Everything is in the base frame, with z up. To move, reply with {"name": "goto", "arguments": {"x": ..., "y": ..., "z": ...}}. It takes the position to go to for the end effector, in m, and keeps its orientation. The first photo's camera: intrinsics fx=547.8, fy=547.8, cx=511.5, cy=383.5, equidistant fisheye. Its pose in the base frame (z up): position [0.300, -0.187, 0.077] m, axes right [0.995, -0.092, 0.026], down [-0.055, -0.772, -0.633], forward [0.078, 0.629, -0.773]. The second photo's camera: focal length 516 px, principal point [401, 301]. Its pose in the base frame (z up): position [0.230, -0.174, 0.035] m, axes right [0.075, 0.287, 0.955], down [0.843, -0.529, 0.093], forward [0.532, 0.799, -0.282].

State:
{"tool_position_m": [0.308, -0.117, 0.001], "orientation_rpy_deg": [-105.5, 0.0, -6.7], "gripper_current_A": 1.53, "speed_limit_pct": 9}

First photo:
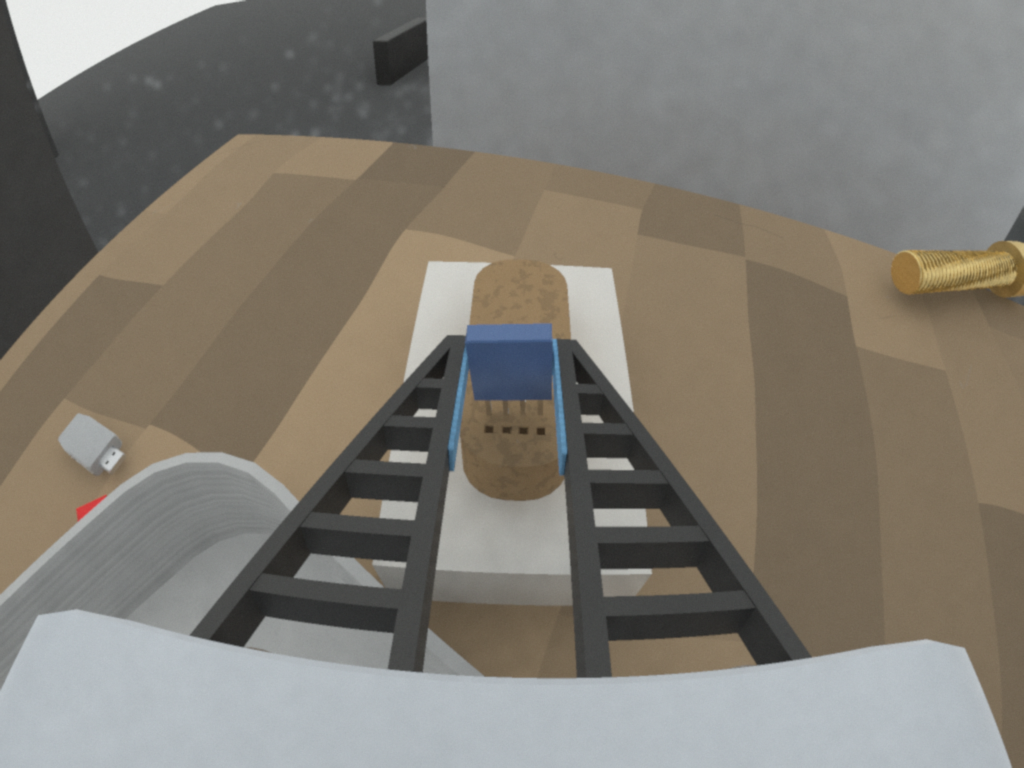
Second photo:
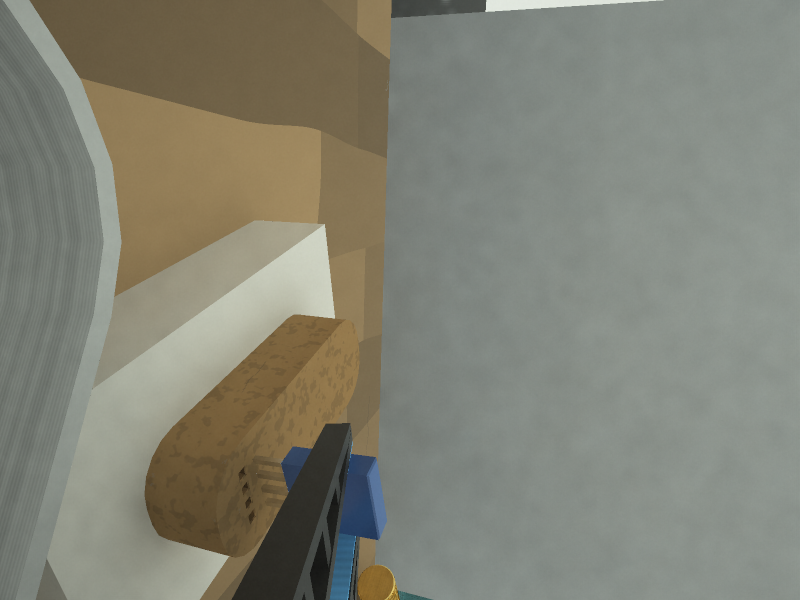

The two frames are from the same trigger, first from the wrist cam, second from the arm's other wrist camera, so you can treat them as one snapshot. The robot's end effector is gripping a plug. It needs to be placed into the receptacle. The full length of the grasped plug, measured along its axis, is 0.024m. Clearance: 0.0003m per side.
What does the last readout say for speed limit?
9%
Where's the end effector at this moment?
[0.308, -0.117, 0.001]
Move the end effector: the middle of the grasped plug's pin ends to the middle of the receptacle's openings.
{"name": "goto", "arguments": {"x": 0.308, "y": -0.121, "z": 0.000}}
